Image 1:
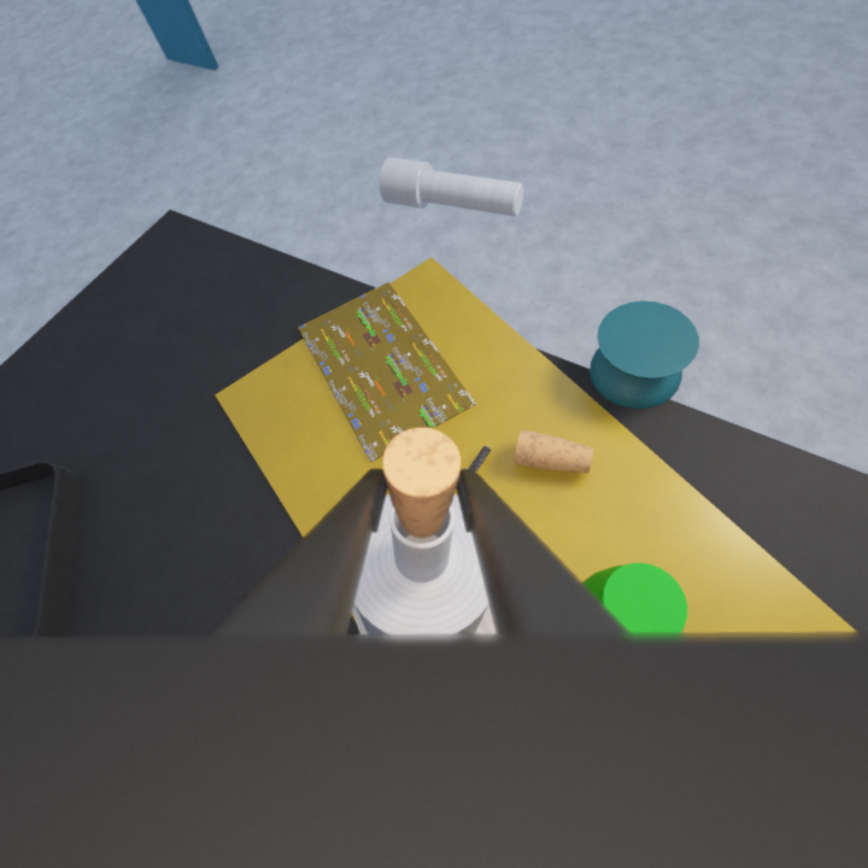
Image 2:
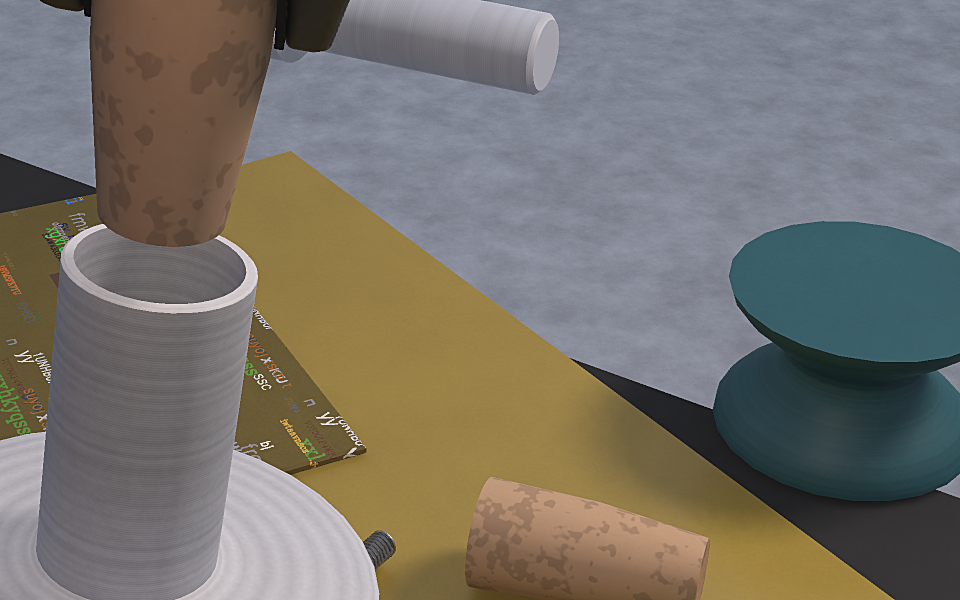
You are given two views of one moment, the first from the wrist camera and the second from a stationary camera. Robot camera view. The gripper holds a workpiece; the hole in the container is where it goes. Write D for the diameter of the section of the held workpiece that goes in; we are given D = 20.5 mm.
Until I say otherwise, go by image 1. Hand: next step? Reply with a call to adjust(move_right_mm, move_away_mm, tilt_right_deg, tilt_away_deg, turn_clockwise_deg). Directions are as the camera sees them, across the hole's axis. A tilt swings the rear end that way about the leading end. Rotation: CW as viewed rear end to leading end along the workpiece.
adjust(0.1, 4.0, 0, 2, 0)

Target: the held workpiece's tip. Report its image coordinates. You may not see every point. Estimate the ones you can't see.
(421, 517)

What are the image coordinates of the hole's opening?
(422, 516)

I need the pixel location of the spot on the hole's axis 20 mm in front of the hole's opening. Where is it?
(422, 492)

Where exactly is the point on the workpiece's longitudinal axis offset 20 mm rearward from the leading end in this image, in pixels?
(421, 494)

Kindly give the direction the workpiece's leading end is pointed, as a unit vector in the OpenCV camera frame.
[-0.02, 0.51, 0.86]

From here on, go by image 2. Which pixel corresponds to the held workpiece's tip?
(162, 215)

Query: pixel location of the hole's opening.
(160, 262)

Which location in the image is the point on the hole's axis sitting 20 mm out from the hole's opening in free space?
(177, 114)

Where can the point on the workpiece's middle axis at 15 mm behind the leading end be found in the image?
(174, 102)

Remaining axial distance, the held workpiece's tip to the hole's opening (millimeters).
8.4 mm

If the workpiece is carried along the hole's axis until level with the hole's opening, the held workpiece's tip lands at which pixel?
(155, 276)

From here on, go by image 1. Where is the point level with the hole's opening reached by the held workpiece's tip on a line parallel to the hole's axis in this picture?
(421, 526)
